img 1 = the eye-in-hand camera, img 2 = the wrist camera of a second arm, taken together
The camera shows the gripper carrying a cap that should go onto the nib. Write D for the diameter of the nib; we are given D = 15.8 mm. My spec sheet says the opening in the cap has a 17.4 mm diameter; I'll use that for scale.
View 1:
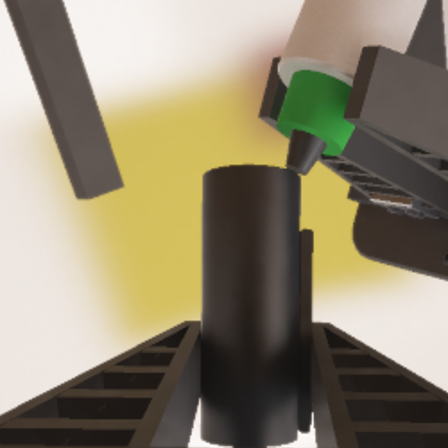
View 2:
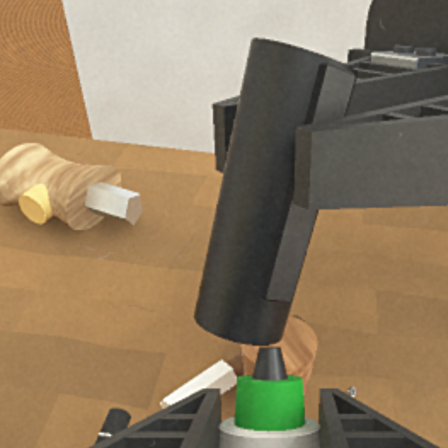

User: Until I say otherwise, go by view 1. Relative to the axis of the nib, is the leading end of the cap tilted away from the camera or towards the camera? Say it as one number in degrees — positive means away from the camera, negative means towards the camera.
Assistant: 3

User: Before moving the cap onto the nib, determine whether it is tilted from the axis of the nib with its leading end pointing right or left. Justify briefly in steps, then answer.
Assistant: Leading end at (251, 177)
50 mm back along its center line: (249, 420)
If it were straight, that would be at (160, 401)
The difference has a component of 89.3 px right
At about 4.83 px/mm, that's 89.3 / 4.83 = 18.5 mm
Its tail end leans asin(18.5 / 50) = 22° that way, so its leading end points left
Answer: Left

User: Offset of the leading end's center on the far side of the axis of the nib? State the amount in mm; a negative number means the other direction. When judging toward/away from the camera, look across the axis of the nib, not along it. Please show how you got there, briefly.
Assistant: View 1: leading end at (251, 177), nib at (296, 170)
View 2: leading end at (238, 326), nib at (269, 347)
Let g be the gap along the axis, d the offset away from view 1's camera, and s the offset to the right in view 1
s ≈ -7.8 mm
In view 1 it looks 4.7 mm out along the axis: 0.97 g + 0.23 d + 0.01 s = 4.7
In view 2 it looks -7.0 mm across the axis (right is positive): -0.82 d + 0.57 s = -7.0
Solving: g = 4.2 mm, d = 3.1 mm
Answer: 3.1
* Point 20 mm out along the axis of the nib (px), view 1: (258, 262)
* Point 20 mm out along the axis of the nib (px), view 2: (270, 252)
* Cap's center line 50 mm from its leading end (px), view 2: (300, 78)
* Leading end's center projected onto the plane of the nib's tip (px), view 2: (238, 345)
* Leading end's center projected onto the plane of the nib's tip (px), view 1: (259, 158)
